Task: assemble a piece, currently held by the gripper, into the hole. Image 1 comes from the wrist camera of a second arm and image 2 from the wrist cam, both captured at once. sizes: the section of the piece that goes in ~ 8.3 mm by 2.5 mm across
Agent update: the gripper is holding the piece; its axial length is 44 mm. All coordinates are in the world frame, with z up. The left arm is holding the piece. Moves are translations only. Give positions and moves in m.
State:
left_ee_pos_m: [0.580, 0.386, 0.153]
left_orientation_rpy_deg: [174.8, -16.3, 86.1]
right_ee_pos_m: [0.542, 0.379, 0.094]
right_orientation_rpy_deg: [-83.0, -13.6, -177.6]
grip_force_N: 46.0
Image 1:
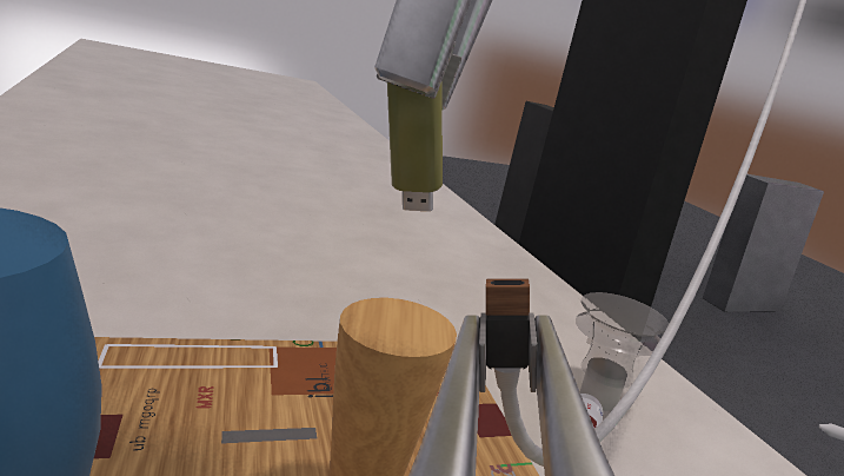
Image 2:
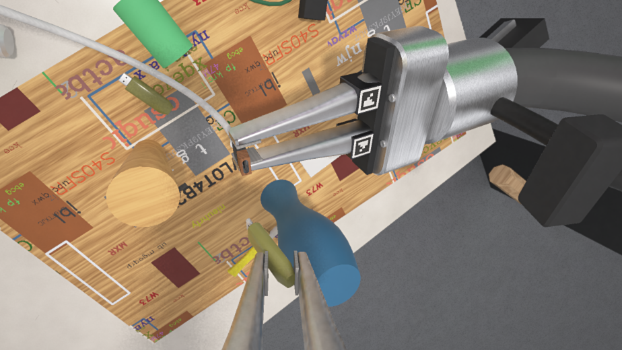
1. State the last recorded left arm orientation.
[174.8, -16.3, 86.1]
